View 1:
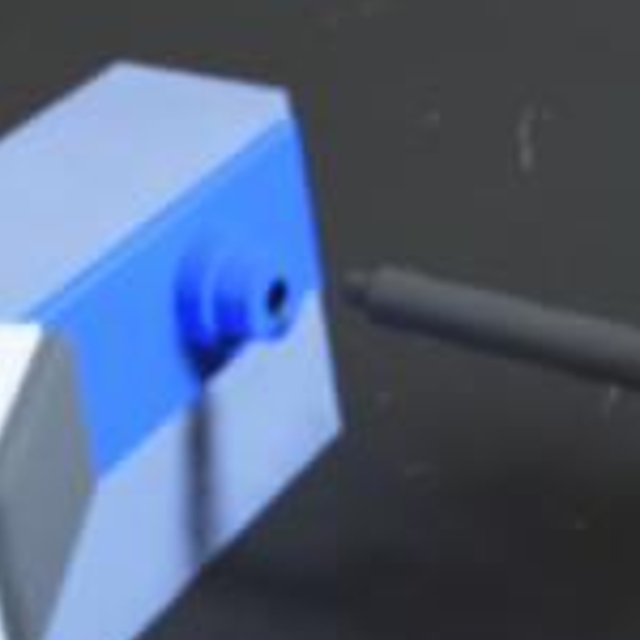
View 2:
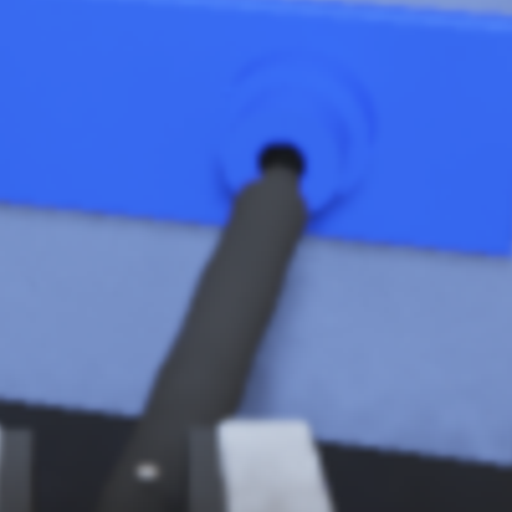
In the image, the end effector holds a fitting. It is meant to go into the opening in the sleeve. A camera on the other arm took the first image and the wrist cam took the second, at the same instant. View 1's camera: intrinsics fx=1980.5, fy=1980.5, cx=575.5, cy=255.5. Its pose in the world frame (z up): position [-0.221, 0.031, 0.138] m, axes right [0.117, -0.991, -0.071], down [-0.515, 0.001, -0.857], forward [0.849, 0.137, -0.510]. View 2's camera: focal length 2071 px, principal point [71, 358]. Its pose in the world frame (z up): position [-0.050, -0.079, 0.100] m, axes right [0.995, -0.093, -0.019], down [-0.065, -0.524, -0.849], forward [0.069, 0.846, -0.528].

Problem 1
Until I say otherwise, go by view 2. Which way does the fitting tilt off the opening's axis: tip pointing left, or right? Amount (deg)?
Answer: 0°

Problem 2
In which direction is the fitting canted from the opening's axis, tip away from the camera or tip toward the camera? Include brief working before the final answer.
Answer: If it were straight, the fitting would be seen about 28° from end-on
It's seen about 30° from end-on
Its tail end leans 30 - 28 = 2° away from the camera, so its tip points toward the camera
Final answer: toward

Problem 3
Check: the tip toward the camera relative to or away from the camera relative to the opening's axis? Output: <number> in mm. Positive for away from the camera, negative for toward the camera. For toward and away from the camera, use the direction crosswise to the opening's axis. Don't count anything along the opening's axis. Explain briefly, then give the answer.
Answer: View 2: tip at [280, 186], opening at [281, 163]
View 1: tip at [350, 287], opening at [277, 297]
Let g be the gap along the axis, d the offset away from view 2's camera, and s the offset to the right in view 2
s ≈ 0.7 mm
In view 2 it looks 2.0 mm out along the axis: 0.47 g + 0.88 d = 2.0
In view 1 it looks 8.5 mm out along the axis: 0.84 g + 0.19 d + 0.51 s = 8.5
Solving: g = 10.4 mm, d = -3.3 mm
Final answer: -3.3
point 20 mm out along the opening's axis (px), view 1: [410, 328]
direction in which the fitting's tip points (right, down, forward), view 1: [-0.88, -0.21, 0.42]
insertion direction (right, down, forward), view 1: [-0.89, -0.18, 0.42]
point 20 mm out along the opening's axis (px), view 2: [243, 259]
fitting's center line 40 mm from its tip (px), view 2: [184, 423]
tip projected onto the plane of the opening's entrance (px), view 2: [299, 139]
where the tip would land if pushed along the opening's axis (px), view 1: [281, 272]
